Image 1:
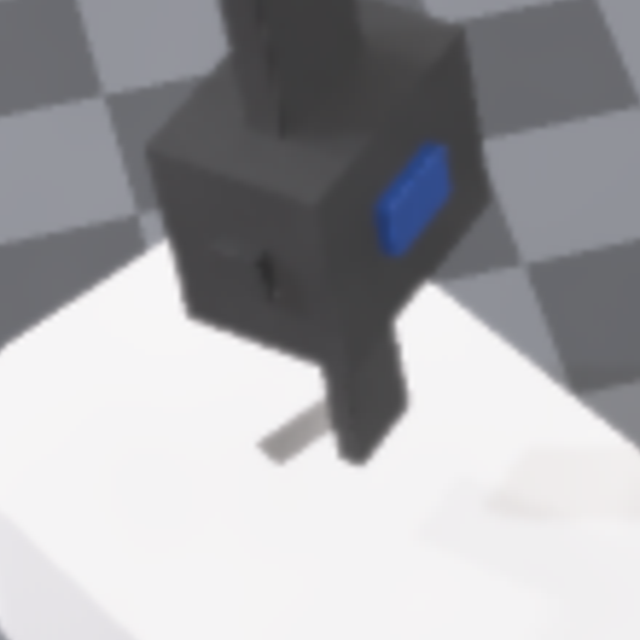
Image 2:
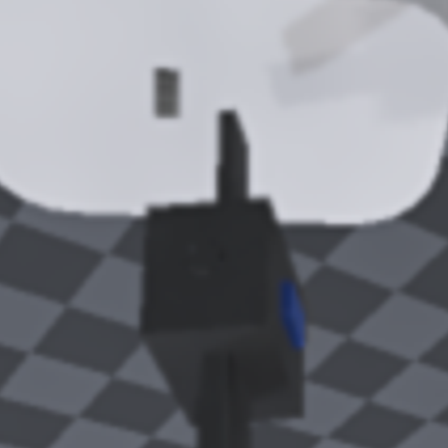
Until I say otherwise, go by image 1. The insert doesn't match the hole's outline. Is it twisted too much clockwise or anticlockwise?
anticlockwise
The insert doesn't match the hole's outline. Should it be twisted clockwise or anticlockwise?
clockwise
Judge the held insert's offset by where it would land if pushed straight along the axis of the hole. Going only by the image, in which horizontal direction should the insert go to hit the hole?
Leftward
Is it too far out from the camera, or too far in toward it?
Too far in toward the camera, 4.5 mm.
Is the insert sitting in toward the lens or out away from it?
in
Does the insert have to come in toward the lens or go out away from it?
out
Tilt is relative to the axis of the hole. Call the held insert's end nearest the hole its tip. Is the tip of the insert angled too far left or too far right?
Too far right
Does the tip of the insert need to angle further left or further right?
Further left
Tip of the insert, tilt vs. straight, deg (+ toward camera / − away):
3°
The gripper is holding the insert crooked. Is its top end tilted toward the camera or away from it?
away
